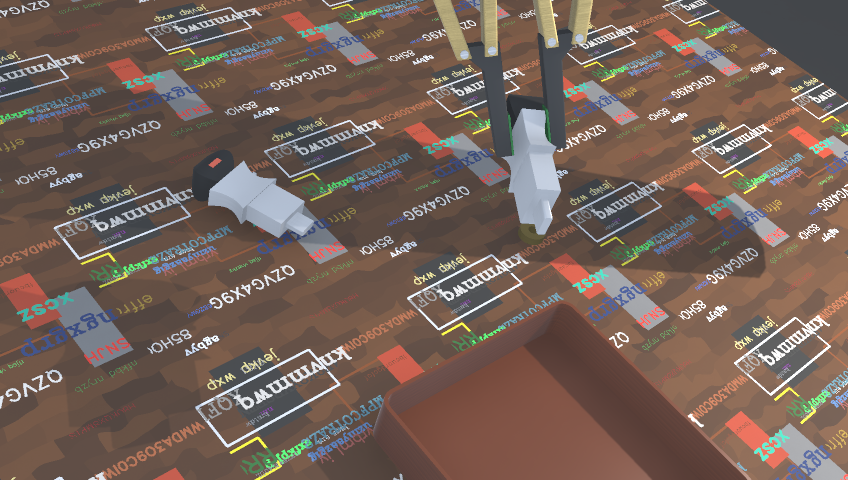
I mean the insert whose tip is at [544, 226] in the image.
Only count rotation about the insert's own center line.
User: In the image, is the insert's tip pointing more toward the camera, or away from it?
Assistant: Toward

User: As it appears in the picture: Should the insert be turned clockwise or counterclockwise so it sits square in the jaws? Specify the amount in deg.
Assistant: 19° counterclockwise
